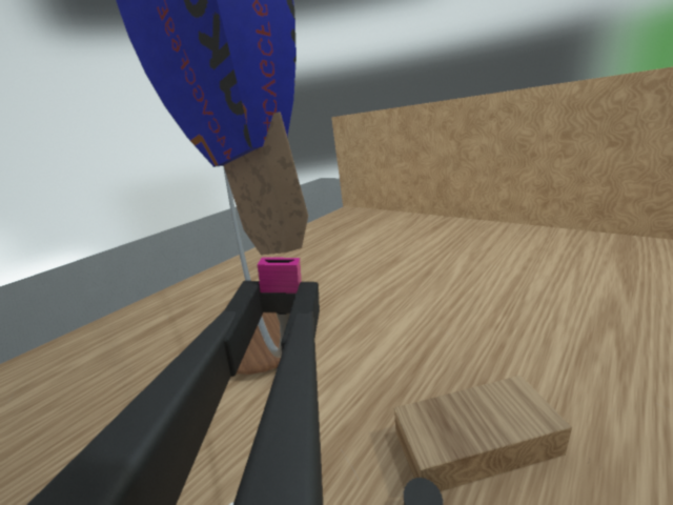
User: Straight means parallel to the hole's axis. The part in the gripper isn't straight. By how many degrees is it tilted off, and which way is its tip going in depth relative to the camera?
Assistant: 15°, tip toward the camera

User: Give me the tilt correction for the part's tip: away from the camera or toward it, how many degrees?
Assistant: Away from the camera, 15°

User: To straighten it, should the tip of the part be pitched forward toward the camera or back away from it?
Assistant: The tip should be pitched back away from the camera.

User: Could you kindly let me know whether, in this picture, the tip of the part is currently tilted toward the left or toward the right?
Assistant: The tip is tilted toward the right.

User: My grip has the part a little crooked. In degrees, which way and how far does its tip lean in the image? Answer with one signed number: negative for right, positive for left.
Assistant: -11°

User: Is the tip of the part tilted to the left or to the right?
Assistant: The tip is tilted to the right.

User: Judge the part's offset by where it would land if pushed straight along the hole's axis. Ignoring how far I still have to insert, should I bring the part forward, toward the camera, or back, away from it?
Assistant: I should bring it back.

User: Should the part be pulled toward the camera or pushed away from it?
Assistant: pushed

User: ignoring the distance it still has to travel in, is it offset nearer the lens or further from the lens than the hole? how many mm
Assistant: nearer the lens, 80.3 mm
